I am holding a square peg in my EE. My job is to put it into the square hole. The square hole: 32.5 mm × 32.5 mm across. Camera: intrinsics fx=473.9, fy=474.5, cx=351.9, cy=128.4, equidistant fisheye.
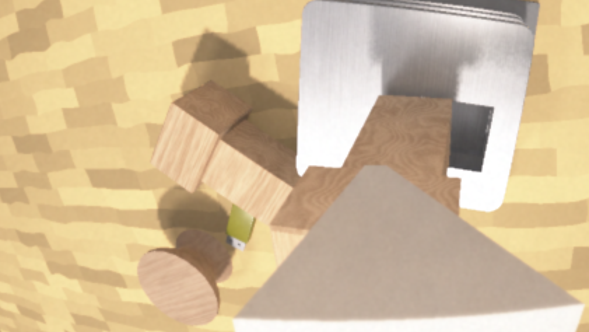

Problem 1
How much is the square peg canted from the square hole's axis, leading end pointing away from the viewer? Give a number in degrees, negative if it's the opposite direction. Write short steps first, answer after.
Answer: If it were straight, the square peg would be seen about 22° from end-on
It's seen about 26° from end-on
Its tail end leans 26 - 22 = 4° away from the viewer, so its leading end points toward the viewer
So: -4
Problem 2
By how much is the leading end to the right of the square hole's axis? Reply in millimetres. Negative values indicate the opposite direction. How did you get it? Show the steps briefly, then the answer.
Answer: Leading end at (414, 130), square hole at (452, 135)
Gap along the axis ≈ 3.2 mm
Pushed straight in, it lands at (415, 127)
Its miss has a component of 38.1 px to the left
Scale that way ≈ 2.23 px/mm
Offset = 38.1 / 2.23 = 17.1 mm
So: -17.1
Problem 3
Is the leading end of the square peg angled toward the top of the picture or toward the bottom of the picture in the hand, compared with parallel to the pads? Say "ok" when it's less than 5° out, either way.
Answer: ok
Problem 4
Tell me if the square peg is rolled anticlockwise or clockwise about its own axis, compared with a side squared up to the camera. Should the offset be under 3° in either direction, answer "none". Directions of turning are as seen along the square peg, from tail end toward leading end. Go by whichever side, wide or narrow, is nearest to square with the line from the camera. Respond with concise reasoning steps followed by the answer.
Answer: Across its leading end, its midline runs from (379, 128) to (450, 132)
Square to the camera, that would run from (380, 120) to (449, 140)
So it's rolled about 14° anticlockwise
So: anticlockwise
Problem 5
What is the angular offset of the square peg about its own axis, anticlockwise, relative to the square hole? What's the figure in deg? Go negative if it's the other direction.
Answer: 5
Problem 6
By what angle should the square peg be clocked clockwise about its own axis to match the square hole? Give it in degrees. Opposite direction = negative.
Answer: 5
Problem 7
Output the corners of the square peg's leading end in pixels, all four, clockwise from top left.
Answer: (378, 94), (452, 99), (448, 164), (380, 159)
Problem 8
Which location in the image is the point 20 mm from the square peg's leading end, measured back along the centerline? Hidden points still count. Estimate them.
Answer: (408, 151)
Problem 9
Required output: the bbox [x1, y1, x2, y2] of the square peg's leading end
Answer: [378, 94, 452, 164]
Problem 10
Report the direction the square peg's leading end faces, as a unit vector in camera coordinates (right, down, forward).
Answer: [0.24, -0.42, 0.88]
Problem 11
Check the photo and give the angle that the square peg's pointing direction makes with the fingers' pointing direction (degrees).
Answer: 14
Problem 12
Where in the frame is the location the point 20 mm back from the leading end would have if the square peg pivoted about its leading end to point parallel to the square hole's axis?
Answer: (409, 148)
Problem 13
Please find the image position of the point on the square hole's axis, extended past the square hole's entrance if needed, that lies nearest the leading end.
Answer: (452, 138)
